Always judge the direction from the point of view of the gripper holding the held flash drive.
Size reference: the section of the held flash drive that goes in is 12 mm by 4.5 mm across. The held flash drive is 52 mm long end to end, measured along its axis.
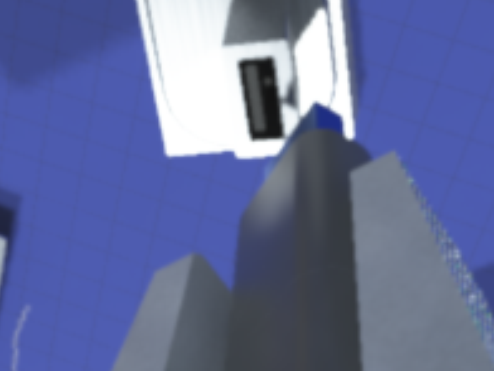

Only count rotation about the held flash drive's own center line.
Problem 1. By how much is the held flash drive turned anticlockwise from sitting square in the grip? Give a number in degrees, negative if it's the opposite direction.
27
